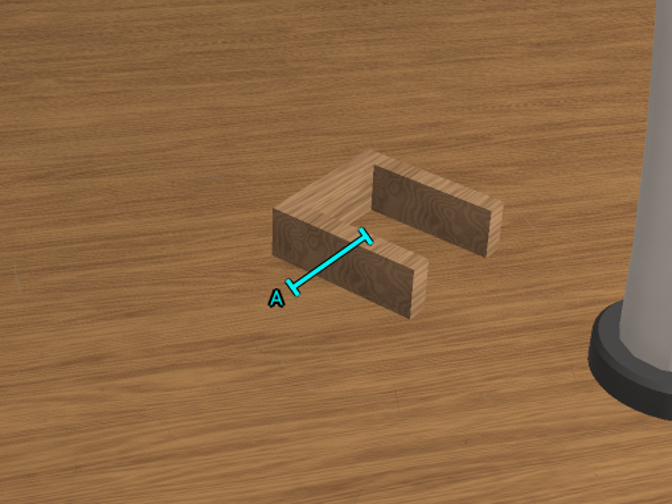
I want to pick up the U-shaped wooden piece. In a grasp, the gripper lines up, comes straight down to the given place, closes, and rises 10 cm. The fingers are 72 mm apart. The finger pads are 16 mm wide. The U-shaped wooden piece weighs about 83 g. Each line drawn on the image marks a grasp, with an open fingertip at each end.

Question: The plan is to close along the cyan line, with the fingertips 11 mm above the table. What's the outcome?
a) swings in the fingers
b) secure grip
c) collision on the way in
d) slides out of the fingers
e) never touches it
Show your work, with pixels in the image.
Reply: Open fingertips: [292, 287] and [365, 236]
Way in: clear.
The fingers overlap it by 23 mm from their tips.
Width at the pads: 14 mm
Once gripped, the pads press on it head-on.
Weight: about 83 g
Center of mass: [373, 222], 42 mm horizontally from the middle of where it's gripped
The pads can hold that.
Answer: b
